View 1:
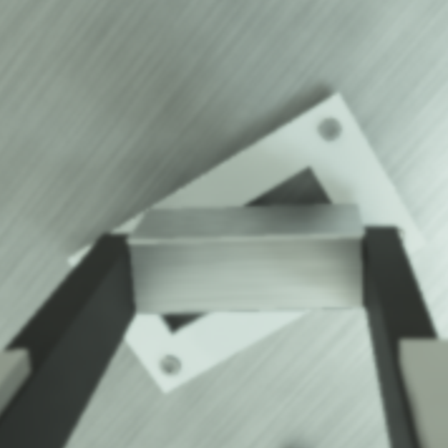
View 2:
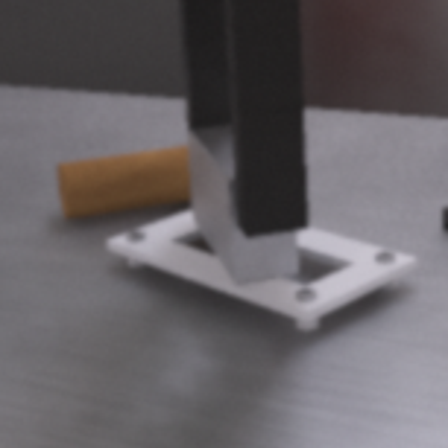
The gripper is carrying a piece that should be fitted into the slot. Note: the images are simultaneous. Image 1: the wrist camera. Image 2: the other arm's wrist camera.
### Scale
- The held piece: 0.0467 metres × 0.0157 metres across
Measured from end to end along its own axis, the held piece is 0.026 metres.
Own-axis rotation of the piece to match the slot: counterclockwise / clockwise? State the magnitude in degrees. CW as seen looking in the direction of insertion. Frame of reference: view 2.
Counterclockwise, 29.5°
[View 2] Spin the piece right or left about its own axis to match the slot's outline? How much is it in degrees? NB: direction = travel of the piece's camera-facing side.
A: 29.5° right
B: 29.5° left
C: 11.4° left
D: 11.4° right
A
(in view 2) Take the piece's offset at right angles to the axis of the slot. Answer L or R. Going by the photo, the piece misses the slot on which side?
L
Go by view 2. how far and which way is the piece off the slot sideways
4 mm left
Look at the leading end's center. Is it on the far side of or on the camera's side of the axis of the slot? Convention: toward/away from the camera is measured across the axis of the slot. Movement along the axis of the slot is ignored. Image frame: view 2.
Far side
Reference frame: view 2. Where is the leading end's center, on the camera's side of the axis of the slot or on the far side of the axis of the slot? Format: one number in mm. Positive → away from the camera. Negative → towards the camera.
3
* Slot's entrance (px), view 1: x=238, y=253
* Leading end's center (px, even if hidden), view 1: x=255, y=239
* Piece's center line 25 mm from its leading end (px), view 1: x=247, y=273
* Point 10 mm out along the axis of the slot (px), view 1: x=234, y=266
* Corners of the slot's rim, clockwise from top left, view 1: x=128, y=274, x=309, y=165, x=350, y=232, x=171, y=335
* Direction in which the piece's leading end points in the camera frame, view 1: [0.00, -0.32, 0.95]
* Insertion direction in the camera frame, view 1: [0.00, -0.32, 0.95]
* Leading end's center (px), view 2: x=242, y=247
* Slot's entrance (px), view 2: x=259, y=251
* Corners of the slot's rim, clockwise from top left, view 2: x=169, y=240, x=219, y=221, x=355, y=263, x=305, y=286
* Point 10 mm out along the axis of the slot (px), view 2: x=257, y=214
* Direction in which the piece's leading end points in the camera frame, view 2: [0.05, 0.97, 0.24]
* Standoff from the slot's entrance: 0 mm
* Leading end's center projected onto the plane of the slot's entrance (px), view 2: x=242, y=248
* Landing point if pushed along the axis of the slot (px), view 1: x=255, y=239
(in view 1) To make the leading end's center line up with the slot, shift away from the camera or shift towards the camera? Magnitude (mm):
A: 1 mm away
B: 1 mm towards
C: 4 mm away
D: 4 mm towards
C
